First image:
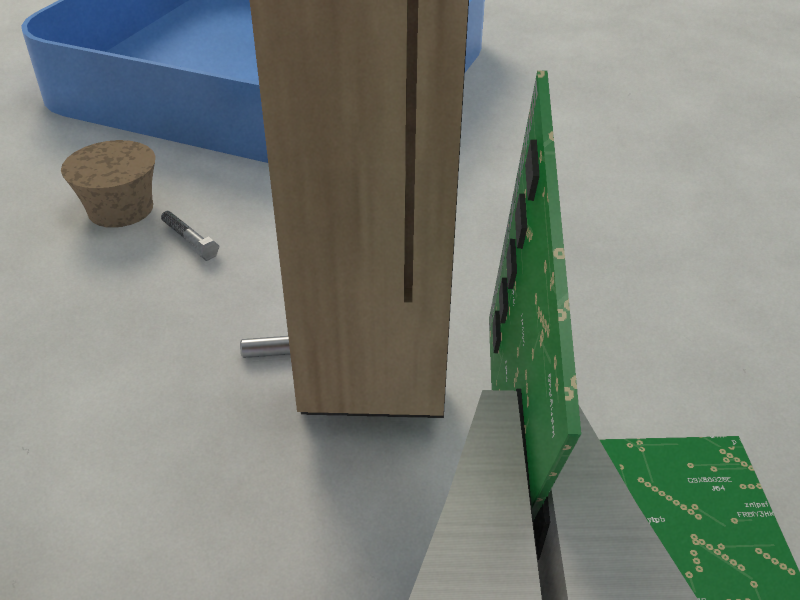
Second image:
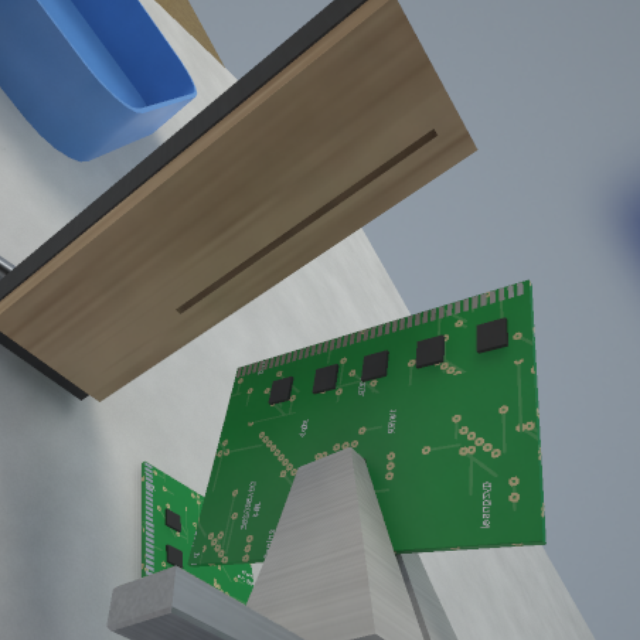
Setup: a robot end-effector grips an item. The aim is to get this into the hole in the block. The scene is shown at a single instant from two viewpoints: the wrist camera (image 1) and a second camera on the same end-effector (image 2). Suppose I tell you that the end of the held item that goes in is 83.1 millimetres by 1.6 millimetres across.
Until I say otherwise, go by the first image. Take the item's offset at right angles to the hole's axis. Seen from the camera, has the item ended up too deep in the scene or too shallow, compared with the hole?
Too shallow
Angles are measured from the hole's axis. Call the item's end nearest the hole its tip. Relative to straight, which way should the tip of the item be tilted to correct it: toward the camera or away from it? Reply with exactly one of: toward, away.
away
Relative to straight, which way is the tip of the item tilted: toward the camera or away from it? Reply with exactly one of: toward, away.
toward
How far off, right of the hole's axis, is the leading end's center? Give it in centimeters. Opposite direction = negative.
2.1
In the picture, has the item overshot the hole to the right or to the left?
It has overshot to the right.
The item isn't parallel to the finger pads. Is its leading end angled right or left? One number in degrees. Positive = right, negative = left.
-1
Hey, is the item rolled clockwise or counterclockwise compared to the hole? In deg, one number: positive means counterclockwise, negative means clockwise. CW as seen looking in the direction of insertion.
0
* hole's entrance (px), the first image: x=410, y=163
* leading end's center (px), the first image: x=511, y=221
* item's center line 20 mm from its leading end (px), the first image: x=516, y=308
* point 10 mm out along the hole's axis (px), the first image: x=409, y=187
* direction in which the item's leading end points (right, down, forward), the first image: [0.02, -0.87, 0.49]
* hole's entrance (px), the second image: x=295, y=230
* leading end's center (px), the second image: x=363, y=331
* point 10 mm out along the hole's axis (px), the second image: x=300, y=250
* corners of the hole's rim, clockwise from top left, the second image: x=178, y=307, x=429, y=131, x=433, y=138, x=184, y=311
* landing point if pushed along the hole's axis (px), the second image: x=344, y=274
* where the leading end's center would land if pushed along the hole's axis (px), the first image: x=502, y=154
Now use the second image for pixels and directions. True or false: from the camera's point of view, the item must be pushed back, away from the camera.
False
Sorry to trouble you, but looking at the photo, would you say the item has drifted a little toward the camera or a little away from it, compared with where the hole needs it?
away
